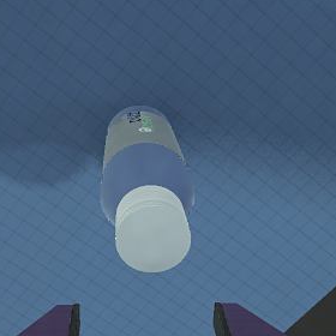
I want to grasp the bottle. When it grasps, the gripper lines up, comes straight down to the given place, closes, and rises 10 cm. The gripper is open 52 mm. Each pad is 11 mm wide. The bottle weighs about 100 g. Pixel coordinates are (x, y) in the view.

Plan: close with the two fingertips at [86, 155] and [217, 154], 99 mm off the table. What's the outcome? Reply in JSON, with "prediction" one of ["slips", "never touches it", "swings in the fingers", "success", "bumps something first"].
{"prediction": "never touches it"}
